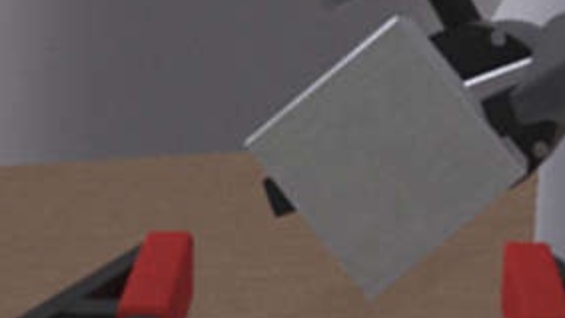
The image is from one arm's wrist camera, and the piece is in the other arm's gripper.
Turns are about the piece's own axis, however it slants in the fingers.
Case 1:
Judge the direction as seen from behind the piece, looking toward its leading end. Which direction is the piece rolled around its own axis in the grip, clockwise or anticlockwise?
Clockwise

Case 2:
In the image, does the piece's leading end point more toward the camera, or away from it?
Toward

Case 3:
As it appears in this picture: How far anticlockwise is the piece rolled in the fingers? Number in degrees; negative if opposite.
19

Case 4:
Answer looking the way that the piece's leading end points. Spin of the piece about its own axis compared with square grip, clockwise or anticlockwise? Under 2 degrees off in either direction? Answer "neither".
Clockwise
